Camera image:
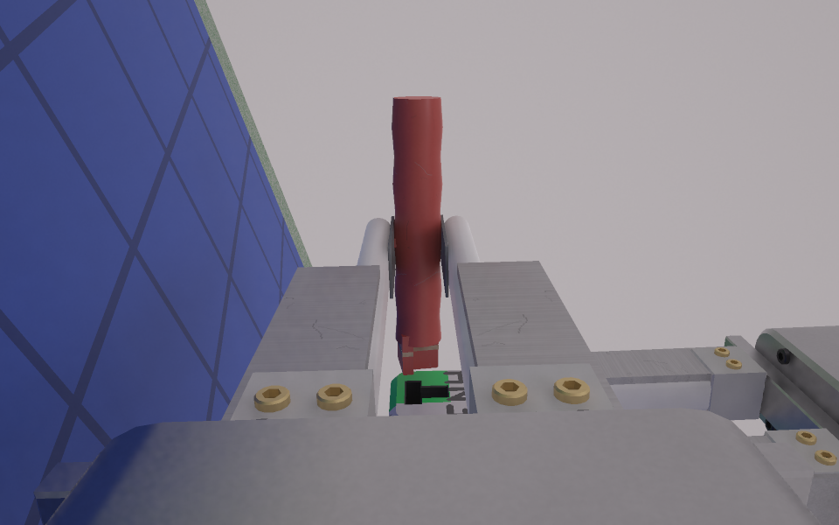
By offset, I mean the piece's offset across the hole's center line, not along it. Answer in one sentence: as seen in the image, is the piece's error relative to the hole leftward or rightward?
Its error is leftward.

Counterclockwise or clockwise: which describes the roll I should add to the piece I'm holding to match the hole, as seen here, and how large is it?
Clockwise, 9°.

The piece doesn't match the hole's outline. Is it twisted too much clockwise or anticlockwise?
anticlockwise

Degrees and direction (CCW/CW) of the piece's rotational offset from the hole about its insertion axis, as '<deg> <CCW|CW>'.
9 CCW

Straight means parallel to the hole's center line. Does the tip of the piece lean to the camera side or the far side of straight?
It leans to the camera side, by 2°.

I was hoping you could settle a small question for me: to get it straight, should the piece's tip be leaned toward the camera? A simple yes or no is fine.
No

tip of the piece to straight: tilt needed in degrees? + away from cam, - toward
+2°

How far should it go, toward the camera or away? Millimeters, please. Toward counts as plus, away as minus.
+5.5 mm

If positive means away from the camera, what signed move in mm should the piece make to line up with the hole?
-5.5 mm

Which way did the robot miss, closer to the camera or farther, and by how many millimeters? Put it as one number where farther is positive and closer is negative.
+5.5 mm
